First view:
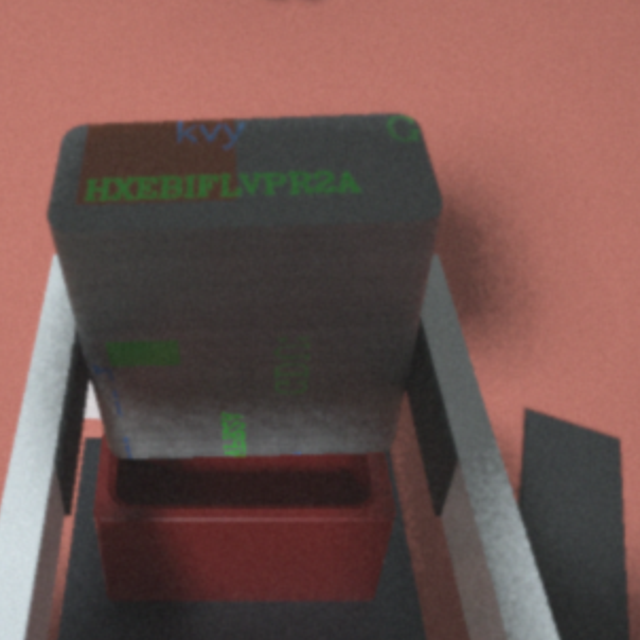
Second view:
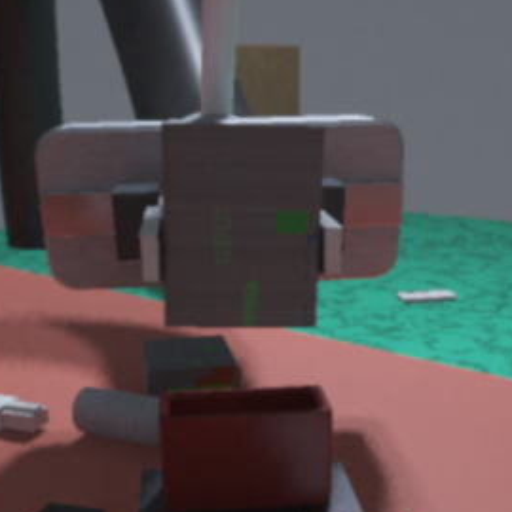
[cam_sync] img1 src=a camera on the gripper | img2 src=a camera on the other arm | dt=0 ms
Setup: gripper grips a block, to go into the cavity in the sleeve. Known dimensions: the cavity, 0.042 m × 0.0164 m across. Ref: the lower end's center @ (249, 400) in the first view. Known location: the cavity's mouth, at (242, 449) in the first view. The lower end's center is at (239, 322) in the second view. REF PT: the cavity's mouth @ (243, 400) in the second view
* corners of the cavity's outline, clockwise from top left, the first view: (122, 404), (359, 404), (376, 500), (112, 500)
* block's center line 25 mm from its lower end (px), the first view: (246, 303)
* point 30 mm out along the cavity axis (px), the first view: (247, 337)
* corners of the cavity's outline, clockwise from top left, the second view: (169, 394), (312, 387), (321, 407), (168, 414)
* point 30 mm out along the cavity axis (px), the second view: (240, 295)
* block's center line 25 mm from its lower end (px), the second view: (240, 229)
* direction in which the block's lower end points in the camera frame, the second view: [-0.02, 0.95, 0.32]
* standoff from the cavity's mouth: 21 mm
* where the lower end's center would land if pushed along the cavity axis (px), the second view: (241, 395)
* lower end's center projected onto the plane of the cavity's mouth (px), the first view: (245, 477)

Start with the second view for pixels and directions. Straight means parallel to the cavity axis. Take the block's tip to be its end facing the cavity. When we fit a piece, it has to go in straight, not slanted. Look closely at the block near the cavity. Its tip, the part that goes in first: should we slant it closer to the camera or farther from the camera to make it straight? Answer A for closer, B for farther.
B

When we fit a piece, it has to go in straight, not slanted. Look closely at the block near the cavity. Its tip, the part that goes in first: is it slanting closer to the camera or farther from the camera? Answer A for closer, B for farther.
A

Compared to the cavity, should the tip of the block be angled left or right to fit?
Right.

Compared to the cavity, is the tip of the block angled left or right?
Left.

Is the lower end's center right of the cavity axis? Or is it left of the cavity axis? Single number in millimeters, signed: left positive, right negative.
1

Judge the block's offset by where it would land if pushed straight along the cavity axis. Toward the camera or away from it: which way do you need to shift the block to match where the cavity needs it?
Toward

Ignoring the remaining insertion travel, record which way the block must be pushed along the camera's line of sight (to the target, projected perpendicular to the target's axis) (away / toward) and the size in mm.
Toward, 4 mm

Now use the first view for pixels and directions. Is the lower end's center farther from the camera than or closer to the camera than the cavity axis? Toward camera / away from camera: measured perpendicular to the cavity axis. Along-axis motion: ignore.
closer

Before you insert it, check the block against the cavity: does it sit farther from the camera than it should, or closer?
Closer

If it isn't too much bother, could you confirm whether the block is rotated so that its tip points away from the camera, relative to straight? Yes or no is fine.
Yes

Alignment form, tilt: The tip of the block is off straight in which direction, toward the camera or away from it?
The tip is off straight by 5° away from the camera.
